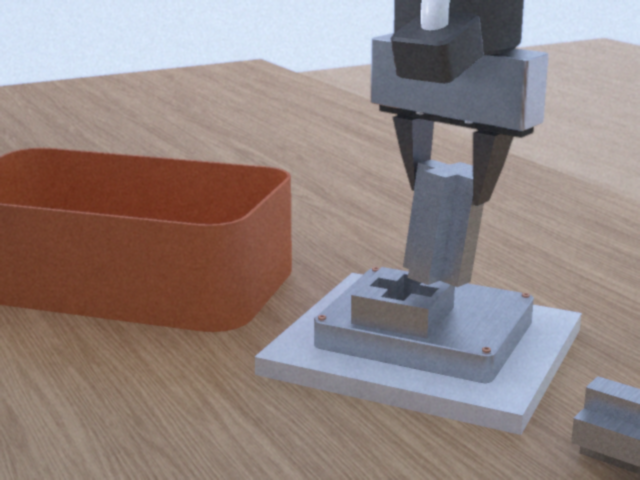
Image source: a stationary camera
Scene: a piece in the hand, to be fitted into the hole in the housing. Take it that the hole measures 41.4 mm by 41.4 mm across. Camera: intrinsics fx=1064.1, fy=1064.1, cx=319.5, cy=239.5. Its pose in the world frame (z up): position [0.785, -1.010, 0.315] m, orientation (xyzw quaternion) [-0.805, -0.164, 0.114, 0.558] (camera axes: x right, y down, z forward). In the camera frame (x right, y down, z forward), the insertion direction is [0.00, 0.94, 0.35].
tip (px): (436, 274)
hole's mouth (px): (404, 287)
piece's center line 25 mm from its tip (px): (442, 236)
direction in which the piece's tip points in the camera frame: [-0.11, 0.94, 0.32]
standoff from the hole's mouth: 9.5 mm
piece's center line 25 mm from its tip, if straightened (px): (437, 237)
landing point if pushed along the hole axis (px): (435, 288)
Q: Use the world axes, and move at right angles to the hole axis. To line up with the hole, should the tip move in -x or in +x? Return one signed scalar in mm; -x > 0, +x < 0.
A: 19.1
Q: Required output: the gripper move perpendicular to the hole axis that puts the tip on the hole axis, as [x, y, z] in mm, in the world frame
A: [-19.1, -5.5, 0.0]
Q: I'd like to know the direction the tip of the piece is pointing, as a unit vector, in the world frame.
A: [-0.09, -0.07, -0.99]
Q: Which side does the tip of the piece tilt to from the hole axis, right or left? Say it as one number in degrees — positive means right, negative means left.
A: -6
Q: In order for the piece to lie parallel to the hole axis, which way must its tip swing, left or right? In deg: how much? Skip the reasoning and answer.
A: 6 deg right
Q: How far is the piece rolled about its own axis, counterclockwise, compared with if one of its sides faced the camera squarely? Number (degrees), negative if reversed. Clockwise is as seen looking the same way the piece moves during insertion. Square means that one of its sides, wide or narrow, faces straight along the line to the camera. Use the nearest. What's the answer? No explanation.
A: -31
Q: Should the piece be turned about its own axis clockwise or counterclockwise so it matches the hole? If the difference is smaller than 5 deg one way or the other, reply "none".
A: counterclockwise
